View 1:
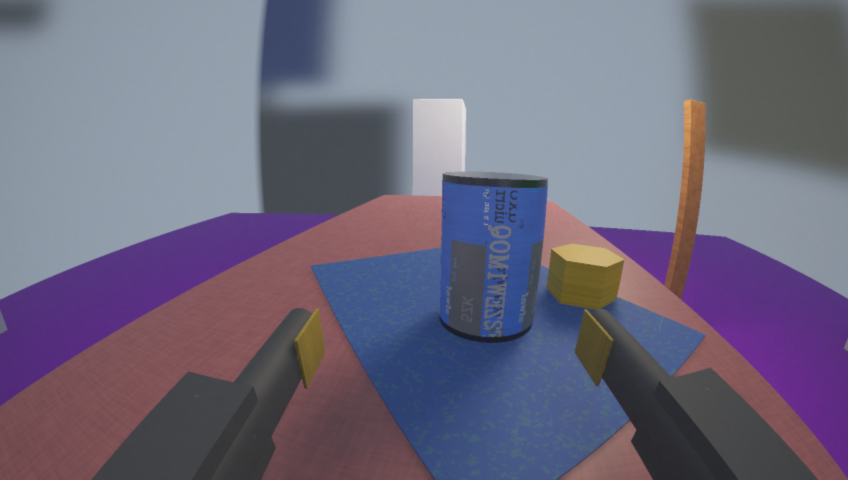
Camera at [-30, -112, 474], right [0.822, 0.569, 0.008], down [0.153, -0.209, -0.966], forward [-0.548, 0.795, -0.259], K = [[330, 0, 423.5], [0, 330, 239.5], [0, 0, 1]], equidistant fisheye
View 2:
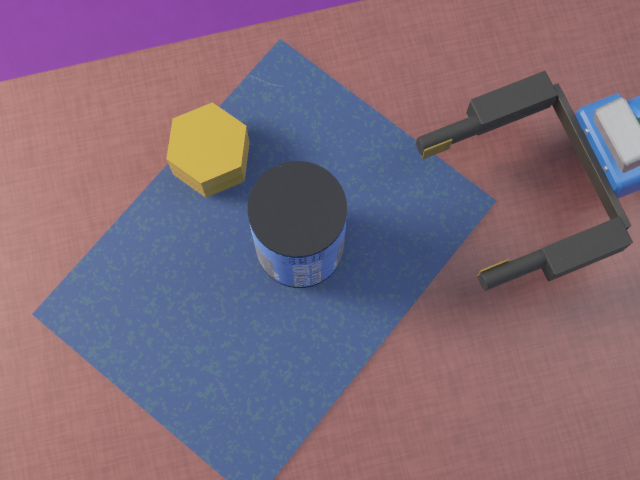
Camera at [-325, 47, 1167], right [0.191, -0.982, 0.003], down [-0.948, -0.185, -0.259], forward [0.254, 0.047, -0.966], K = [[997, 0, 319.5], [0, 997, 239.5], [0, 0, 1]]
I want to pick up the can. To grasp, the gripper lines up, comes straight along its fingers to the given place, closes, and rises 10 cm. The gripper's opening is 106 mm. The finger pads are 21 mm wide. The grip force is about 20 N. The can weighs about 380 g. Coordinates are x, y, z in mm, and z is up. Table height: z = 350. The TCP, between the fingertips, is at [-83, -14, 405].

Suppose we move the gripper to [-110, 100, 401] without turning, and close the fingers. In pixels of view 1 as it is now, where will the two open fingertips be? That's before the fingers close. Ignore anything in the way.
[426, 257] and [568, 258]

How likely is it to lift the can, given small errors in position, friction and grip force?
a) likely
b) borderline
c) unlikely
a
